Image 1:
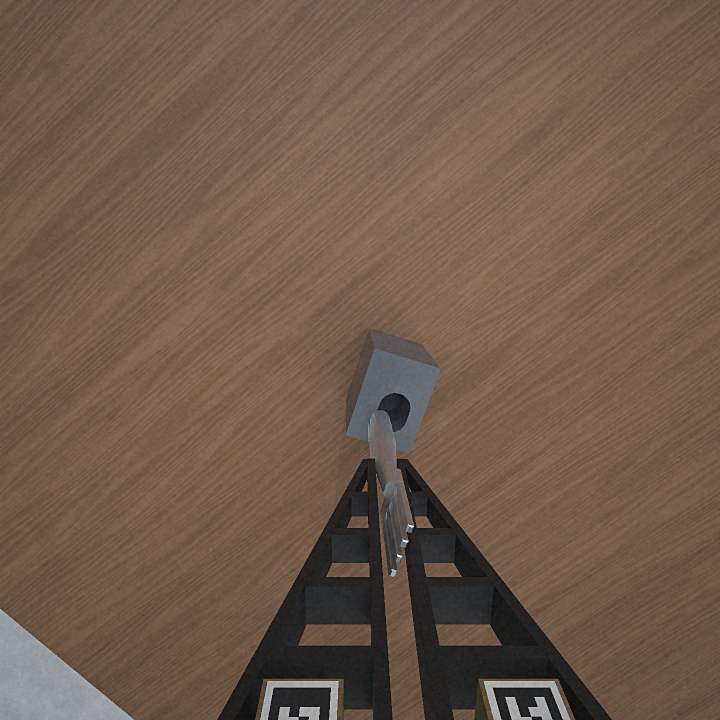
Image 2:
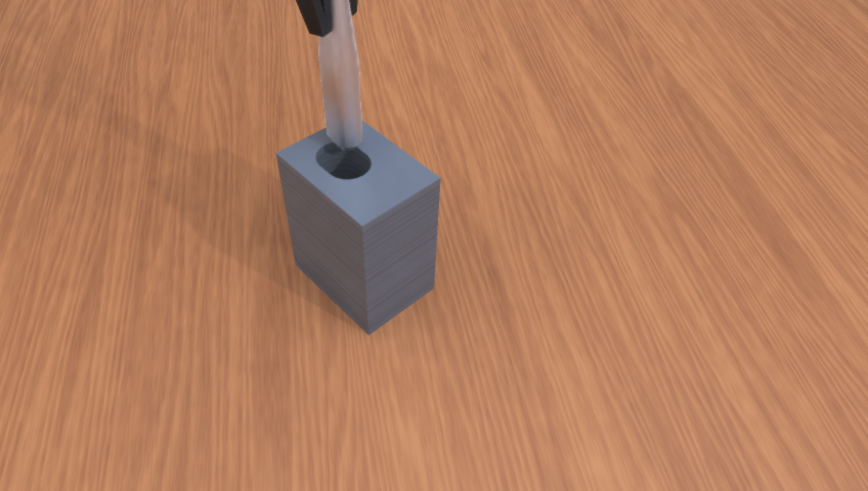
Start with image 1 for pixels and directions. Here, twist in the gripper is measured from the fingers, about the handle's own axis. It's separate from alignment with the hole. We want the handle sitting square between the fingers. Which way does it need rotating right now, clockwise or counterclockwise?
It needs rotating counterclockwise, by 18°.
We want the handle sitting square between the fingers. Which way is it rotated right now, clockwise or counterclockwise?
Right now it's rotated clockwise, by 18°.
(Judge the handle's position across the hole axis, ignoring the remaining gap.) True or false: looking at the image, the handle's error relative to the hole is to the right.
False
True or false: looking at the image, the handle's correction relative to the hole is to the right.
True
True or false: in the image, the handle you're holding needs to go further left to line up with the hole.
False
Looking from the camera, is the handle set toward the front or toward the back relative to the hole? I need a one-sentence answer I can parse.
It is set toward the back.
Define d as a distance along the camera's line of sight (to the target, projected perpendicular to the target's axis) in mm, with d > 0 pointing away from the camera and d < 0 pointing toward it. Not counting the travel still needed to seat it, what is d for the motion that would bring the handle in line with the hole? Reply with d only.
-3
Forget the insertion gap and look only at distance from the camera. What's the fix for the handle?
Move it toward the camera.
